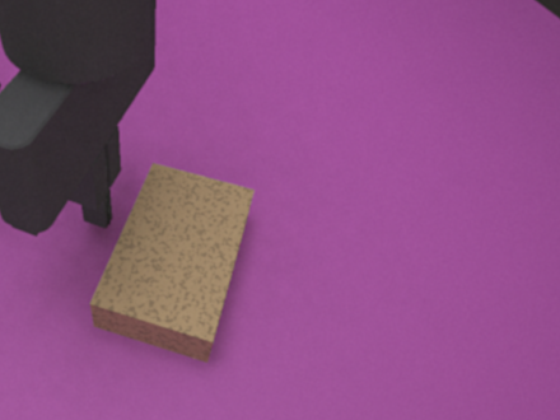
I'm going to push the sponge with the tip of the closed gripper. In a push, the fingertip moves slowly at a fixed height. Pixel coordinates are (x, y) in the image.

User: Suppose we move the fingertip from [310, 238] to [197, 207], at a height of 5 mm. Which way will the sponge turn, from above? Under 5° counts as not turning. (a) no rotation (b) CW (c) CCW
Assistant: c
